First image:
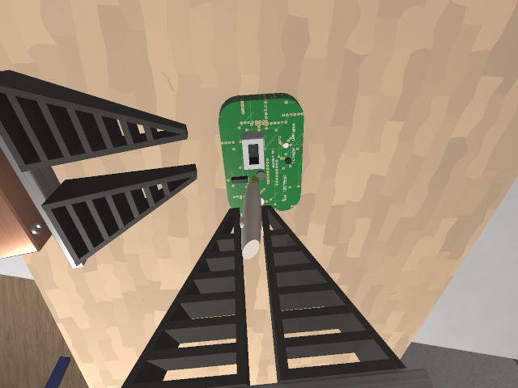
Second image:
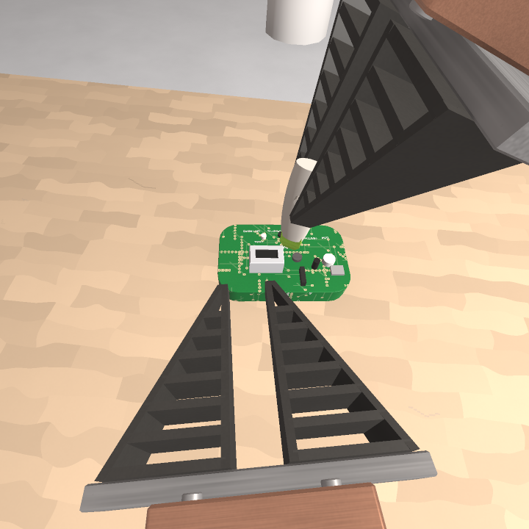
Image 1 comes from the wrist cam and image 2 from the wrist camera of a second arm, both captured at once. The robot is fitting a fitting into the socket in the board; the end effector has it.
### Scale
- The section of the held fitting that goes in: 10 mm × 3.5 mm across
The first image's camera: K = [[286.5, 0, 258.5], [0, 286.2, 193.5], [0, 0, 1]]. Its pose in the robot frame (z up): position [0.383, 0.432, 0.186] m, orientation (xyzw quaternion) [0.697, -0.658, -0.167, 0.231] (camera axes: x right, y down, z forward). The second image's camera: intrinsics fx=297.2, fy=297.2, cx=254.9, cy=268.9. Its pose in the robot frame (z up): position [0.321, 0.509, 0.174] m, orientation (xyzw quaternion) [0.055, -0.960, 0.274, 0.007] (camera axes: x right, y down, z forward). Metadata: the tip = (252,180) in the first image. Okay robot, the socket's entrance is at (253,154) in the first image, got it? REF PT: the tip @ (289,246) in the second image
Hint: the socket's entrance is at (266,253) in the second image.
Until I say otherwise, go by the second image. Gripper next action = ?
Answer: Swing the fitting's tail end 3.3° farther from the camera, pivoting on its tip. Roll it 26.2° counterclockwise, as seen from its tail end. Move the fitting 10.6 mm left. Then guide it straight in.

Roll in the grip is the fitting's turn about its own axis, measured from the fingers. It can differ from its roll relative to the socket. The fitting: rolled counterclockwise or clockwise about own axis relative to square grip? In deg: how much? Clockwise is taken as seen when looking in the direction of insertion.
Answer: Clockwise, 26.1°

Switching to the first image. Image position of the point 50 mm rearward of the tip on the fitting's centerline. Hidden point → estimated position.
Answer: (250,247)

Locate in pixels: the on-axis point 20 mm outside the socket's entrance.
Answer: (256,172)

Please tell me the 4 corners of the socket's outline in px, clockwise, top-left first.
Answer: (248,144), (257,144), (258,163), (249,164)

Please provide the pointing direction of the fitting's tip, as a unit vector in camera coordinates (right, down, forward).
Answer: [-0.01, -0.55, 0.84]

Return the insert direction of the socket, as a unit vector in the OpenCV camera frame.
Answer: [-0.07, -0.54, 0.84]

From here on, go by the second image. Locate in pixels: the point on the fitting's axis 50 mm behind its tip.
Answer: (310,168)

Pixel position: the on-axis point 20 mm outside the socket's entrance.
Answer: (270,229)

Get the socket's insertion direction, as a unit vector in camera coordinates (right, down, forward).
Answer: [-0.04, 0.53, 0.85]

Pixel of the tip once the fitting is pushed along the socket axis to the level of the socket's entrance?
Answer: (286,257)

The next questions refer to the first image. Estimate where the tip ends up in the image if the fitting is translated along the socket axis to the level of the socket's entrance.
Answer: (251,171)
